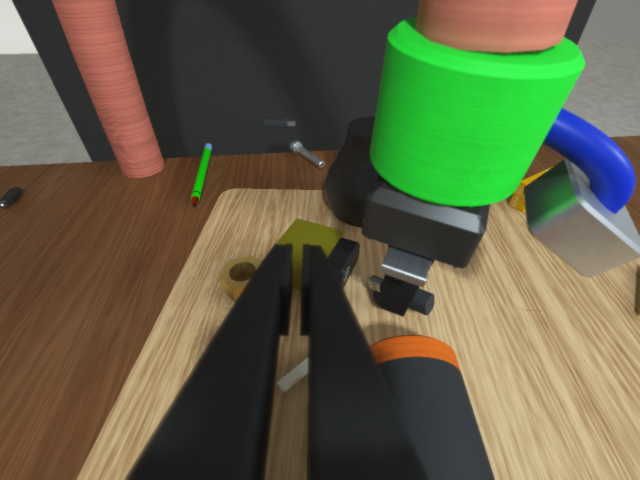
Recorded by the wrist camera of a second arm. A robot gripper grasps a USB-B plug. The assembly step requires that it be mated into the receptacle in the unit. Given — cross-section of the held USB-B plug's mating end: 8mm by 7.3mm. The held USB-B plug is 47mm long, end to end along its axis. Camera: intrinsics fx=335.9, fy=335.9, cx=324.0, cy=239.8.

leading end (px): (370, 280)
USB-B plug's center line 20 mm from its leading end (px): (394, 290)
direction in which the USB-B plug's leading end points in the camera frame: [-0.73, -0.26, 0.63]
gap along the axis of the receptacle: 18.9 mm
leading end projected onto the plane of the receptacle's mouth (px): (347, 273)
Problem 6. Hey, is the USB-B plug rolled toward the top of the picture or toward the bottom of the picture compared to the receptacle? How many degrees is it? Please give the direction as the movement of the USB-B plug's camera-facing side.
Hard to tell from this view: somewhere between 4° up and 39° down. I'd look again from closer, or from another side.
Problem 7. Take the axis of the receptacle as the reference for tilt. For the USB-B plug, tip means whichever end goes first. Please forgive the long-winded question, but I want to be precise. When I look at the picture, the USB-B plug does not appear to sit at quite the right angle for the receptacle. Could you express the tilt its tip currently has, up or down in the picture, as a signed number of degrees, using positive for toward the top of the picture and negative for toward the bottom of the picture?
+4°
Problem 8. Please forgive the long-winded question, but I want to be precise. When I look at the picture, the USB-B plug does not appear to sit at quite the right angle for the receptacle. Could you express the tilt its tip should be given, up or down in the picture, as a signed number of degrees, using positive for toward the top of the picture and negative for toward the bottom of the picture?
-4°
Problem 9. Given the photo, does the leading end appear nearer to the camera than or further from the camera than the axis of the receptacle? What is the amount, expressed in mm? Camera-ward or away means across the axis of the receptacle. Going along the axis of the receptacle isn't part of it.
Unclear from this view: somewhere between 6.0 mm nearer and 9.0 mm further. A closer look or another angle would help.
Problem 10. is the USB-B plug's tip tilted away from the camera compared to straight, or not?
yes
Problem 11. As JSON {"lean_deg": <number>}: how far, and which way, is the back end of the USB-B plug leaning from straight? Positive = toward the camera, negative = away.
{"lean_deg": 21}
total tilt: 21°
